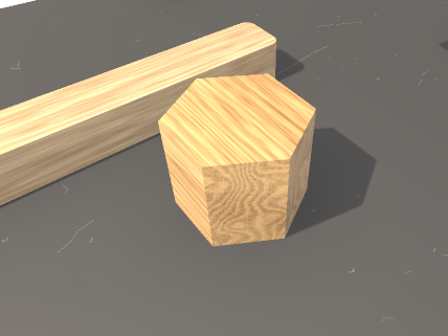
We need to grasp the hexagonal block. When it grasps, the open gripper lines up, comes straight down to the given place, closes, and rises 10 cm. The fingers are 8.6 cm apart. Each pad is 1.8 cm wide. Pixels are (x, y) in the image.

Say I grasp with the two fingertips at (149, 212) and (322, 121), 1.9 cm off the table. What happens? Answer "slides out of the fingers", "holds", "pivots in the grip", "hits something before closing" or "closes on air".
holds
